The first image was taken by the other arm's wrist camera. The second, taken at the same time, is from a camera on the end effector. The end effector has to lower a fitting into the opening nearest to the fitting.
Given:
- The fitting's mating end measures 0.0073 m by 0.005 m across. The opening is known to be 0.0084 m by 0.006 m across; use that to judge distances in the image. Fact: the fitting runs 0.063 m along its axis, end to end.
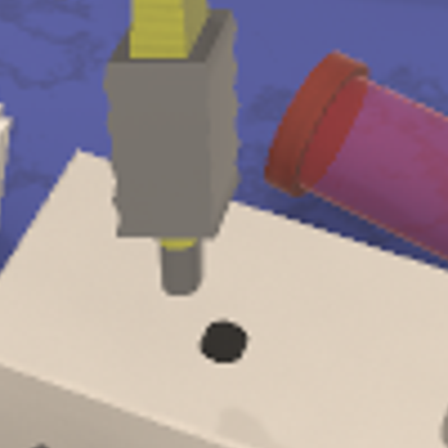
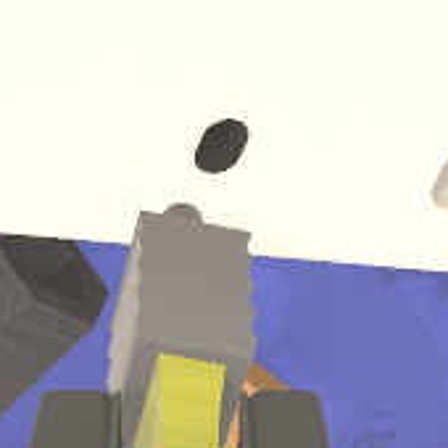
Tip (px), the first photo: [183, 282]
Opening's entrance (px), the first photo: [223, 342]
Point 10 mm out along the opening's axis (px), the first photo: [240, 288]
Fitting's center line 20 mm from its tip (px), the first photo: [175, 139]
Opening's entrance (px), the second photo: [221, 146]
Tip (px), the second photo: [179, 228]
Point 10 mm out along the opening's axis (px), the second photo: [242, 203]
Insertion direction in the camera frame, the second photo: [-0.23, -0.75, 0.61]
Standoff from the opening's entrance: 11 mm
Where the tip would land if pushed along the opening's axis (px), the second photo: [157, 164]
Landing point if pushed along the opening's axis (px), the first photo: [166, 342]
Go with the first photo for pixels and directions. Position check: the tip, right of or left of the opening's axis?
Left
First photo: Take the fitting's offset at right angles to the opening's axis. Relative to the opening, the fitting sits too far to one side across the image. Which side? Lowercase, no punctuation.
left
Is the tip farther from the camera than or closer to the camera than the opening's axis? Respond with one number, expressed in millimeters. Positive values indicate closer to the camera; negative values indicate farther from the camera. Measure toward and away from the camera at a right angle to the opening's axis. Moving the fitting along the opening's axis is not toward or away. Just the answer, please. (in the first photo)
3
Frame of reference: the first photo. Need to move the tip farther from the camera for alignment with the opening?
Yes
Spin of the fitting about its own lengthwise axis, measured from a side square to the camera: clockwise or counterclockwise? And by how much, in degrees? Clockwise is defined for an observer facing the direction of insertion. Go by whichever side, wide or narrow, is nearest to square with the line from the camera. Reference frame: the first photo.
Hard to tell from this view: probably between 20° clockwise and 8° counterclockwise. I'd look again from closer, or from another side.
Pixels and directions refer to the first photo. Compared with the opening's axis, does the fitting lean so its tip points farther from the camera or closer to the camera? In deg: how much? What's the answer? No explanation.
9° closer
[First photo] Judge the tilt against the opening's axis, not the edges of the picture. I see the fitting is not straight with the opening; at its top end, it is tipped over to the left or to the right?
It is tipped to the left.
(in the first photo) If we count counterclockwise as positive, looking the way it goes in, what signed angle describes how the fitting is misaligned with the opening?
5°
